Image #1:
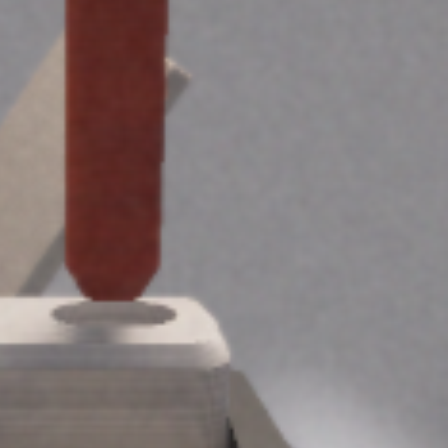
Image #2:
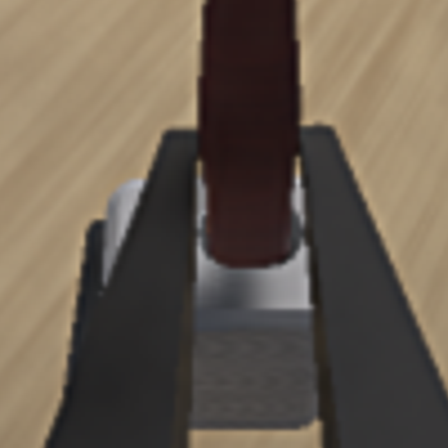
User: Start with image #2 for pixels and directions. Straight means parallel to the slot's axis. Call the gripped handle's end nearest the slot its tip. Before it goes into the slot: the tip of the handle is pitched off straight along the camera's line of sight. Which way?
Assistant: Away from the lens
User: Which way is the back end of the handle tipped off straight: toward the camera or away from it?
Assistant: The back end is tipped toward the camera.
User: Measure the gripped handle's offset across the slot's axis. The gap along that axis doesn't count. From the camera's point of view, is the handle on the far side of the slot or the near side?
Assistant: The near side
